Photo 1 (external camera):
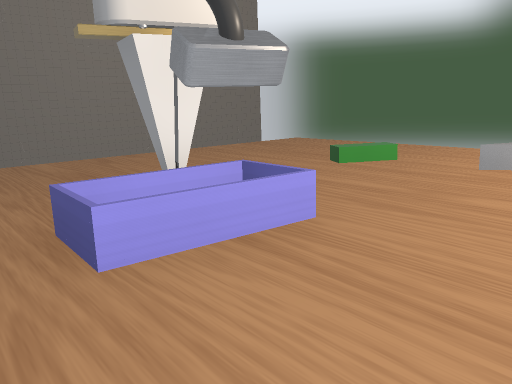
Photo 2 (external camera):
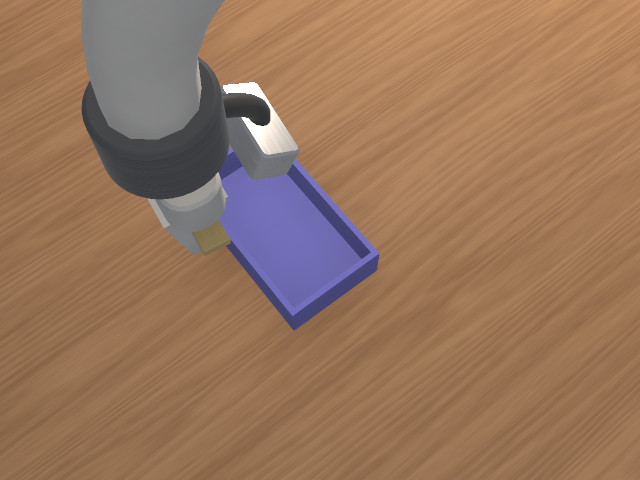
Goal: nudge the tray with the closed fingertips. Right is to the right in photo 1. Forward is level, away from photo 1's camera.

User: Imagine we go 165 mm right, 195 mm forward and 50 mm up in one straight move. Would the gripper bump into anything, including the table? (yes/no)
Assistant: no
